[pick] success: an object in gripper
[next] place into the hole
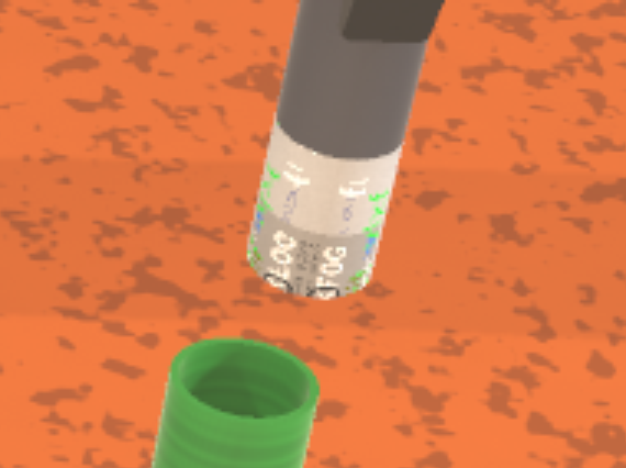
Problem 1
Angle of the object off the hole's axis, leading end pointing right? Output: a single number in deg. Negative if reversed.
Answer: -1

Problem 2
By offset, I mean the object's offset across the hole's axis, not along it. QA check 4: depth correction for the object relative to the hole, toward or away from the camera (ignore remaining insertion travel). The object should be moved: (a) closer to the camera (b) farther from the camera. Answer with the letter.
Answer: a

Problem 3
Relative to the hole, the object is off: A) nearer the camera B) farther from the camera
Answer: B

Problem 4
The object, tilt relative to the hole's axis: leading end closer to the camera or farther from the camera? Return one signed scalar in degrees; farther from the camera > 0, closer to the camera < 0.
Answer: 2
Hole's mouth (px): [244, 379]
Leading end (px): [308, 263]
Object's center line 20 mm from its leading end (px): [335, 144]
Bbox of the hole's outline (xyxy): [179, 342, 310, 417]
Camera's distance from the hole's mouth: 50.6 cm
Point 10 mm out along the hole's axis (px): [256, 322]
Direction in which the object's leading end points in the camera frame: [-0.11, 0.73, 0.67]
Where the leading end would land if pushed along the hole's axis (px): [283, 380]
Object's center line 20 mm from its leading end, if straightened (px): [334, 142]
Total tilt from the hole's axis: 2°
